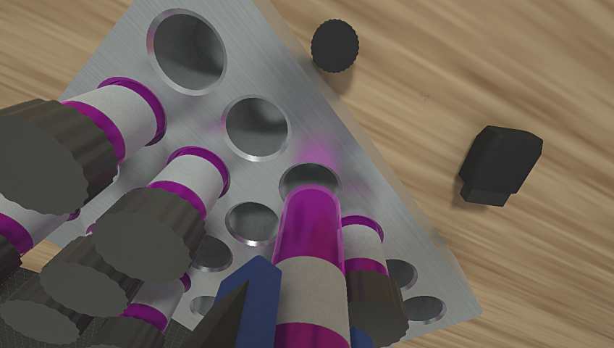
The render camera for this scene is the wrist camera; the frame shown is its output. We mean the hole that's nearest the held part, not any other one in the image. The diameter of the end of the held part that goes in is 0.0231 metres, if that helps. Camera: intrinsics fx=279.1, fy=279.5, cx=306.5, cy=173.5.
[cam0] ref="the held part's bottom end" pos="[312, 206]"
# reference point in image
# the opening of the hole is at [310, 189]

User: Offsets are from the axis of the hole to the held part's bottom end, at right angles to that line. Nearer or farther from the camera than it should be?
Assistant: farther
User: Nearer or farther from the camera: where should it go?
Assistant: nearer
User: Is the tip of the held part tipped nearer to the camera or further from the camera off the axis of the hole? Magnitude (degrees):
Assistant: 0°
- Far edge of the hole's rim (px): [308, 212]
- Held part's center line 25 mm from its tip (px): [308, 251]
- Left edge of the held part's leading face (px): [287, 204]
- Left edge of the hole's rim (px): [282, 187]
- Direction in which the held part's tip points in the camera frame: [0.06, -0.51, 0.86]
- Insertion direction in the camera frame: [0.06, -0.51, 0.86]
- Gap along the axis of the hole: 6 mm
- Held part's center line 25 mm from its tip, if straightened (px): [308, 251]
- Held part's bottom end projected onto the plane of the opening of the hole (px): [312, 197]
